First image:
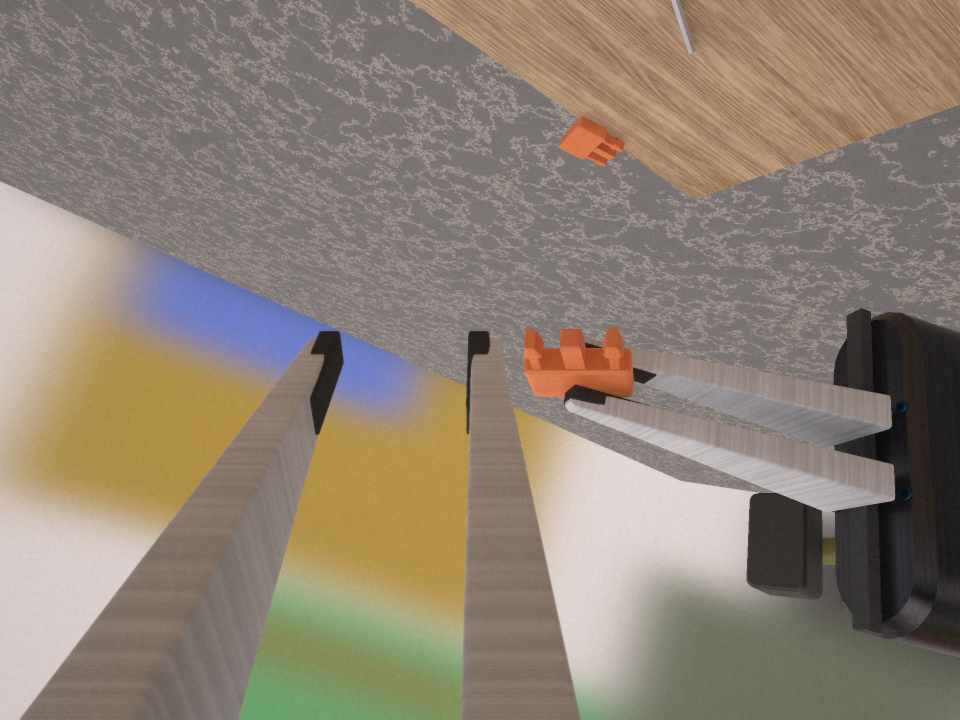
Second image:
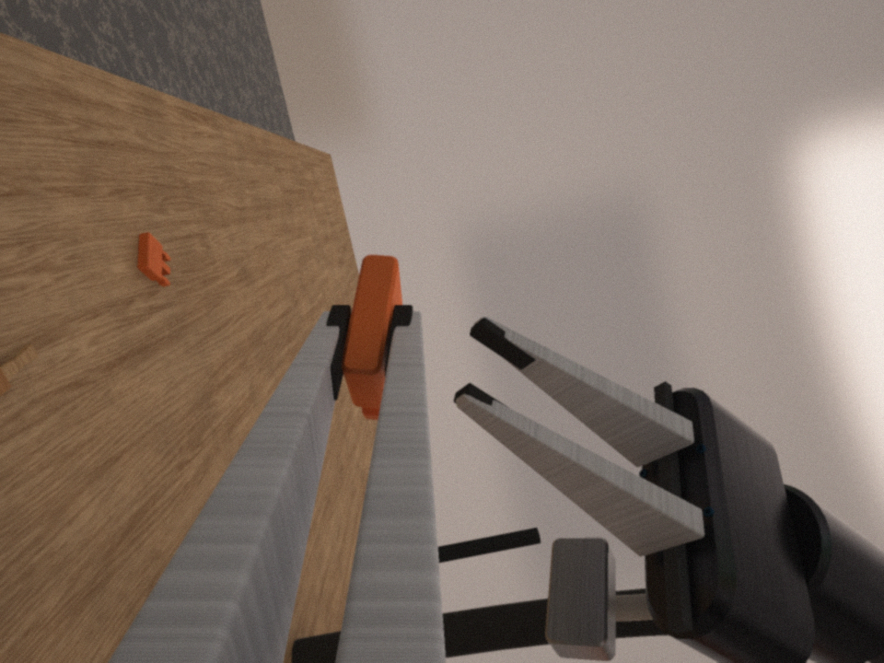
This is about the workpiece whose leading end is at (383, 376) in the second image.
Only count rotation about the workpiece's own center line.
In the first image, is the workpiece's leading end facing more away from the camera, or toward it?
toward

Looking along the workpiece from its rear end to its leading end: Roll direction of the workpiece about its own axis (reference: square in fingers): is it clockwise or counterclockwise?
clockwise

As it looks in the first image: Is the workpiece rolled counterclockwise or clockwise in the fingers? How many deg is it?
counterclockwise, 5°

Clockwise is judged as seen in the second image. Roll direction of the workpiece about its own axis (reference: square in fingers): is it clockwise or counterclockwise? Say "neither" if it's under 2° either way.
clockwise
